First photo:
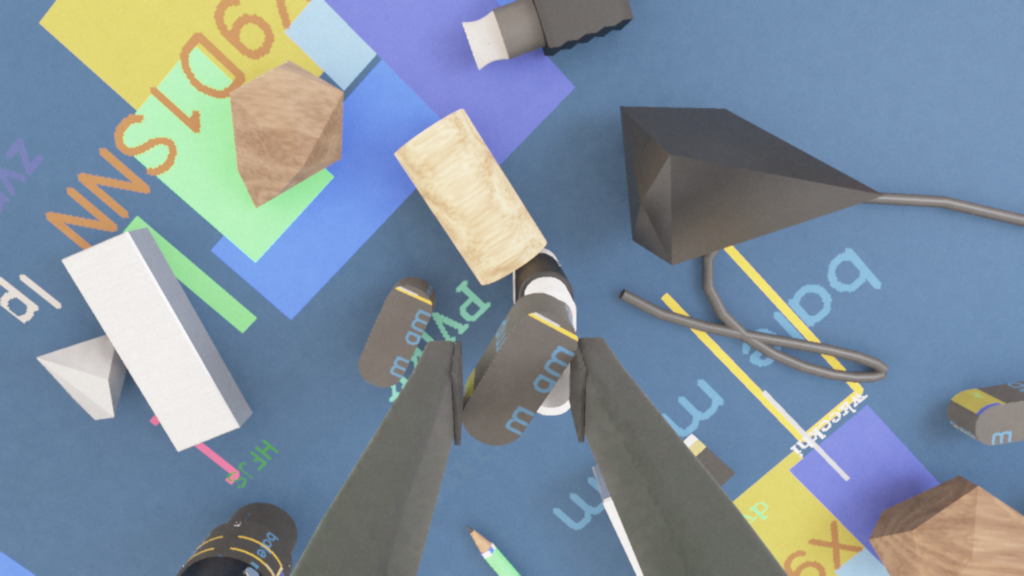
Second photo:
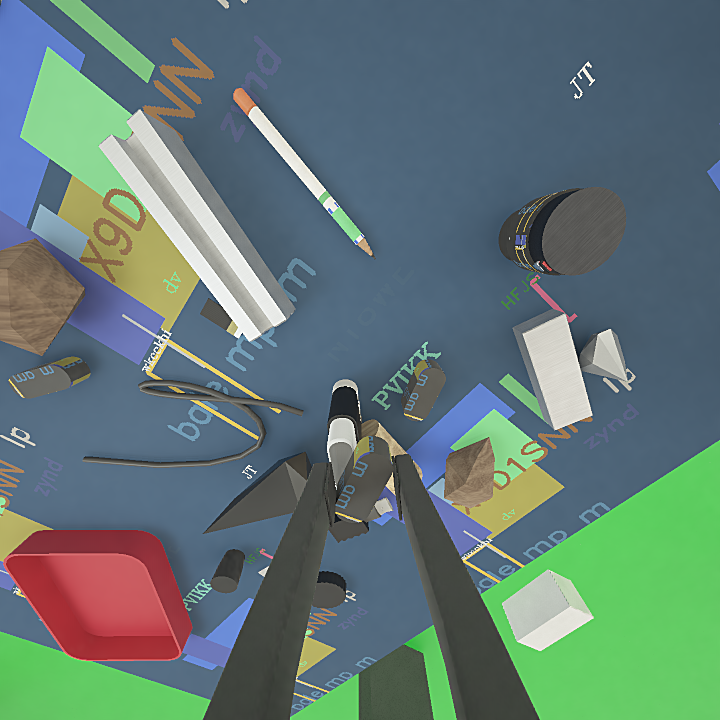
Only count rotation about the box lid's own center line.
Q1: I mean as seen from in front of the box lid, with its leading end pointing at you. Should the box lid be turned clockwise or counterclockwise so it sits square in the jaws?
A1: clockwise
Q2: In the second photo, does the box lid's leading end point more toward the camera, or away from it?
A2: away
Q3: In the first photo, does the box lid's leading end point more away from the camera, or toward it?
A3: away
